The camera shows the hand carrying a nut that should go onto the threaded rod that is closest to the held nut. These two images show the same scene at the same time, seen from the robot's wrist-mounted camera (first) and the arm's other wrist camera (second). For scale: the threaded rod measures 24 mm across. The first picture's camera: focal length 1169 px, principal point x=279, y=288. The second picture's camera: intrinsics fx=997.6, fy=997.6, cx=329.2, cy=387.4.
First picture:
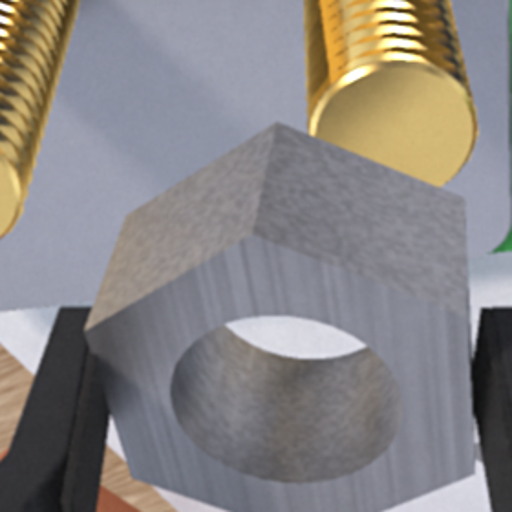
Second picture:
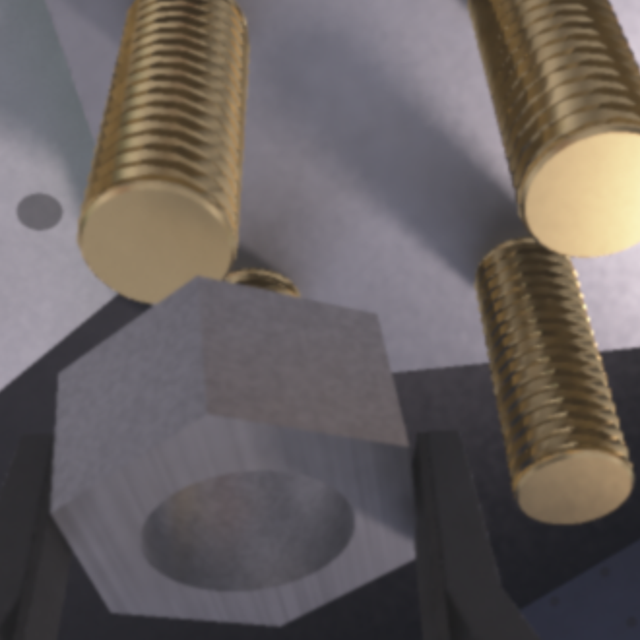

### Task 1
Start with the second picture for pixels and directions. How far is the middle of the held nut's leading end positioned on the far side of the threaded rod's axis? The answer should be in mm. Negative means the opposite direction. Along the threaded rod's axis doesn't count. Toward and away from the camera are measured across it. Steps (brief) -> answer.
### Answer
The second picture: leading end at x=235, y=400, threaded rod at x=157, y=249
The first picture: leading end at x=303, y=282, threaded rod at x=393, y=137
Let g be the gap along the axis, d the offset away from the second picture's camera, and s the offset to the right in the second picture
s ≈ 12.6 mm
In the second picture it looks 17.2 mm out along the axis: 0.65 g + 0.76 d - 0.05 s = 17.2
In the first picture it looks 15.3 mm out along the axis: 0.55 g - 0.79 d - 0.27 s = 15.3
Solving: g = 30.4 mm, d = -2.5 mm
Final answer: -2.5

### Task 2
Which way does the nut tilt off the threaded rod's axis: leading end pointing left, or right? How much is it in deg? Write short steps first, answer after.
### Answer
Leading end at x=235, y=400
20 mm back along its center line: x=248, y=532
If it were straight, that would be at x=229, y=532
The difference has a component of 19.8 px right
At about 8.79 px/mm, that's 19.8 / 8.79 = 2.3 mm
Its tail end leans asin(2.3 / 20) = 7° that way, so its leading end points left
Final answer: Left, 7 degrees

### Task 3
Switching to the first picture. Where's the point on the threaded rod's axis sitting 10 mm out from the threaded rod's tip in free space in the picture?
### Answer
x=399, y=179

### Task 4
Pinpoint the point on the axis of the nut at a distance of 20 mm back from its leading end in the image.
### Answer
x=285, y=402

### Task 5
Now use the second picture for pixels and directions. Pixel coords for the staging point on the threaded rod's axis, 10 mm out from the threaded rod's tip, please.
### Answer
x=150, y=295

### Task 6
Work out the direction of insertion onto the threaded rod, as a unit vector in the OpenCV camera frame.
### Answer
[-0.02, -0.74, 0.68]

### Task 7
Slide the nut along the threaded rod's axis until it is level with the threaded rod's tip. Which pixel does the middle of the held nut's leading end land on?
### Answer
x=243, y=247

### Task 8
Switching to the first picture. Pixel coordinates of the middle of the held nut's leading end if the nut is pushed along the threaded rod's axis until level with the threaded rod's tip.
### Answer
x=300, y=139

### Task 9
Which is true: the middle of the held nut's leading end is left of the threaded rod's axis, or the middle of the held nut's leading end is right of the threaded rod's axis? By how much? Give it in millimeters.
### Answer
Left, 12.8 mm

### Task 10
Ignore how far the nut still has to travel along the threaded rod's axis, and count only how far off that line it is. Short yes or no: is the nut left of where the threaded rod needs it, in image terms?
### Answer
Yes

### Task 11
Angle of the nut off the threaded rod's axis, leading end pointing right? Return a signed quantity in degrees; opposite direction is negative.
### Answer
+6

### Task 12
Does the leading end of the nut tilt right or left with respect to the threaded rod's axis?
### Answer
Right
